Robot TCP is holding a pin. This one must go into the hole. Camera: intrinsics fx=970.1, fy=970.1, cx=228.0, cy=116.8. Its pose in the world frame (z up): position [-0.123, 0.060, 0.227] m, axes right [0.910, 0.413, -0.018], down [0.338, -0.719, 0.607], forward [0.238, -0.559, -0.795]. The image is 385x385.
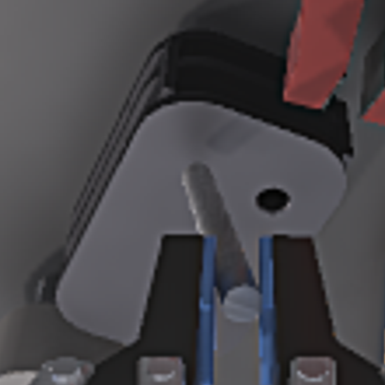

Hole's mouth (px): (273, 201)
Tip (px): (197, 176)
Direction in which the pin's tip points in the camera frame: [-0.15, -0.28, 0.95]
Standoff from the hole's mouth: 6.9 mm
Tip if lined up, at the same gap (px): (273, 219)
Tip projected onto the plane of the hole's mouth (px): (198, 159)
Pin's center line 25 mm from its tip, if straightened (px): (192, 247)
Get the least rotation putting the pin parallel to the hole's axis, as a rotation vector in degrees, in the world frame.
[23, 0, 0]
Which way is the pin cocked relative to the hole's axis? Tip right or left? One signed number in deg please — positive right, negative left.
-9.5
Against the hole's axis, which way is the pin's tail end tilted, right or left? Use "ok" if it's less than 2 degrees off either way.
Right
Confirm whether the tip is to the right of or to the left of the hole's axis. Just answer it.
Left
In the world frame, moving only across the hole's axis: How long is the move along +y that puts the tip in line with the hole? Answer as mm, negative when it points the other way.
-5.0
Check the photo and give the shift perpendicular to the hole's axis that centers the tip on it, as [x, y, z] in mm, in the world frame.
[24.0, -5.0, 0.0]
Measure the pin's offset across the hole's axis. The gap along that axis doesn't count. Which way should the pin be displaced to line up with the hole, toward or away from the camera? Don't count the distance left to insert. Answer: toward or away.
away
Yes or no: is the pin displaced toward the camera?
Yes
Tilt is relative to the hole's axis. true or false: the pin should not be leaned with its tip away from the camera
true
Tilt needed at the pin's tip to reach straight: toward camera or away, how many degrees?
Toward, 21.1°
